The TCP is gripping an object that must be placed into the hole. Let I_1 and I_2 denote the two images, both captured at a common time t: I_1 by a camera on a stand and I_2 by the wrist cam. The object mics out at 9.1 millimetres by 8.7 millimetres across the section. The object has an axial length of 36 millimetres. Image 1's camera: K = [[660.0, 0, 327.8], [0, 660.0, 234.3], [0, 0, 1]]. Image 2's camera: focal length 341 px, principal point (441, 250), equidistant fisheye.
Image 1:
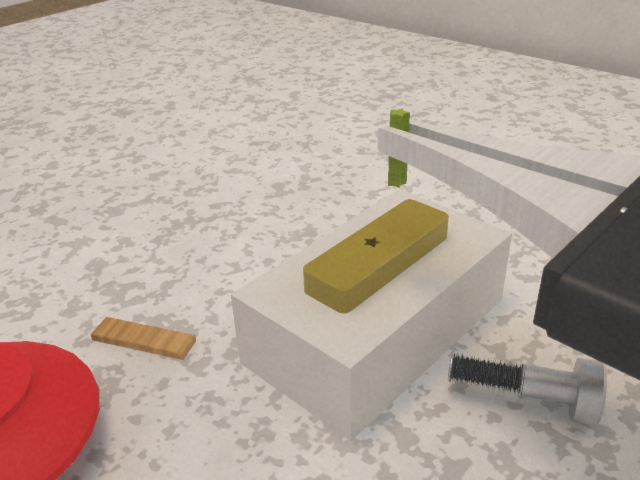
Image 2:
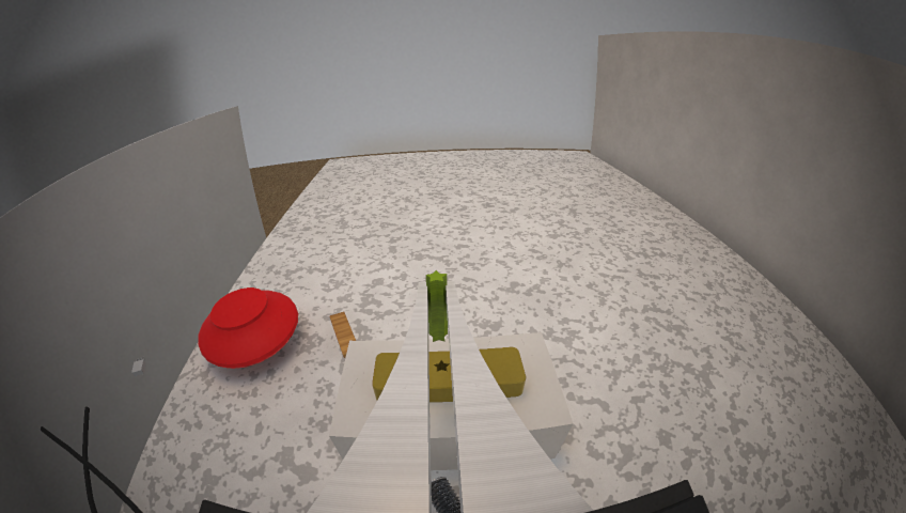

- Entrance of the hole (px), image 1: (371, 241)
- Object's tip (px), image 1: (396, 183)
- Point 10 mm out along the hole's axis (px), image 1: (372, 225)
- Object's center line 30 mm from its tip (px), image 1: (398, 124)
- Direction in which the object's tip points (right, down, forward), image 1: [0.02, 0.83, 0.55]
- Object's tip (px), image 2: (438, 336)
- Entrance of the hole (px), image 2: (441, 366)
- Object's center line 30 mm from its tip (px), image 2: (436, 286)
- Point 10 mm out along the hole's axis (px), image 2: (441, 354)
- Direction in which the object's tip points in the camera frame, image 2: [0.02, 0.86, 0.50]
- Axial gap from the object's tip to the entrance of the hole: 40 mm
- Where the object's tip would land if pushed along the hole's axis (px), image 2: (440, 385)
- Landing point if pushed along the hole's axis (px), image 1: (393, 253)
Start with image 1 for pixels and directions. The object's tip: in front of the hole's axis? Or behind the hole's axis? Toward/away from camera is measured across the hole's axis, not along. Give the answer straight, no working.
In front
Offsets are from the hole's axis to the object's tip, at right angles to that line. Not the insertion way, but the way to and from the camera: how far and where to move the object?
10 mm farther from the camera
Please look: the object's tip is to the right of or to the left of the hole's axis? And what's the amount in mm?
Right, 11 mm
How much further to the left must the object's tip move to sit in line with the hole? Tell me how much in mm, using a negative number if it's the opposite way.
+11
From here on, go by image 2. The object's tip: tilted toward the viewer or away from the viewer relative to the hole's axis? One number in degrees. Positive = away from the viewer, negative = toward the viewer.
0
